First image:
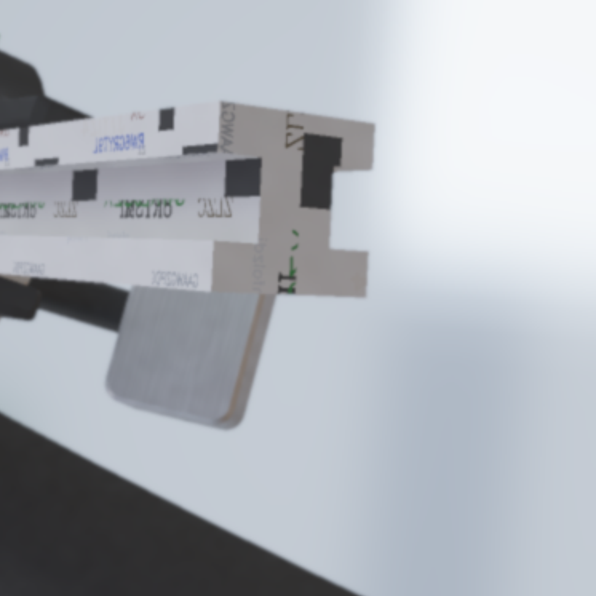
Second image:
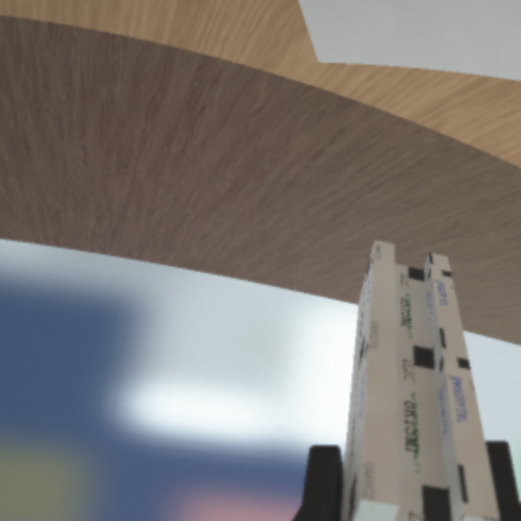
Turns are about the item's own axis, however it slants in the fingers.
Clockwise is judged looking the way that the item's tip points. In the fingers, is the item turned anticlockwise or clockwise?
Clockwise
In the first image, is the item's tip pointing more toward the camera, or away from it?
Toward
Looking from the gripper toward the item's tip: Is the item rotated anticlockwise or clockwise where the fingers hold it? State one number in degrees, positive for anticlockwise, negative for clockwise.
-16
